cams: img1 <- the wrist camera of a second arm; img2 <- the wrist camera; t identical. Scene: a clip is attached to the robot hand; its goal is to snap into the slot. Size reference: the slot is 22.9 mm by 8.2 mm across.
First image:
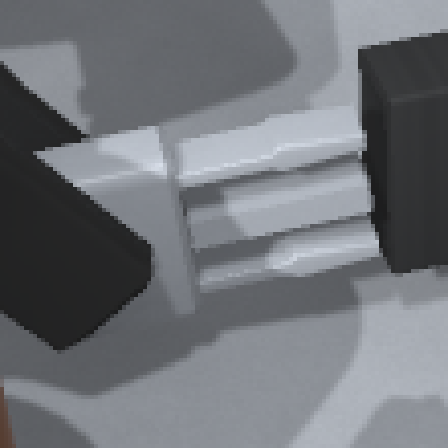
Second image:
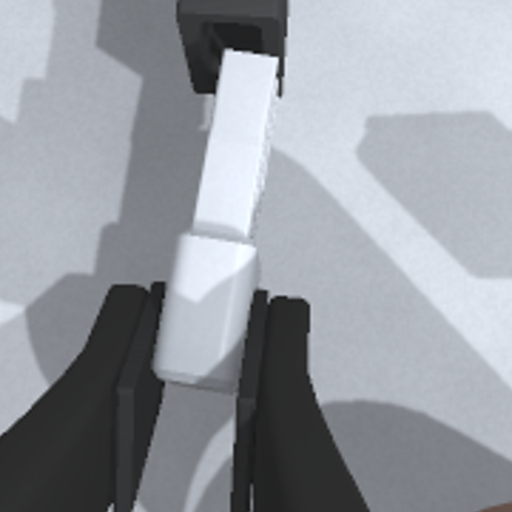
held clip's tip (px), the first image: [366, 180]
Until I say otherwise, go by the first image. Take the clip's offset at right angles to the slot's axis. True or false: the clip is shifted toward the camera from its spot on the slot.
True
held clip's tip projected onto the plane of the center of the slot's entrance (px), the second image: [254, 60]
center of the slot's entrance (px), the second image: [232, 58]
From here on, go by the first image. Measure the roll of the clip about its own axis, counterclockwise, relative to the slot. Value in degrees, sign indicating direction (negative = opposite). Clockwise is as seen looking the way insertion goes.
-1
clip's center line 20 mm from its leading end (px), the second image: [226, 224]
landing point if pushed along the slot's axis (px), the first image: [383, 176]
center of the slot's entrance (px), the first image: [376, 163]
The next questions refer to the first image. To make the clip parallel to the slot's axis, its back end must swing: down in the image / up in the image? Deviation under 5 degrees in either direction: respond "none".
none
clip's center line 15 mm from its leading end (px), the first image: [247, 206]
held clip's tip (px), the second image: [253, 76]
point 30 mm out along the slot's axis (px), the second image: [213, 282]
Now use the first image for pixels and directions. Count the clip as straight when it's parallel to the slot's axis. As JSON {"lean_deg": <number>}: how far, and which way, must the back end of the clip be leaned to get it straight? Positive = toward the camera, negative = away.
{"lean_deg": 7}
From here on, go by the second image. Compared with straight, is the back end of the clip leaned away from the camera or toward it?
Away from the camera
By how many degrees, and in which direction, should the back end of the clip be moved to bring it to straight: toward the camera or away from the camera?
5°, toward the camera
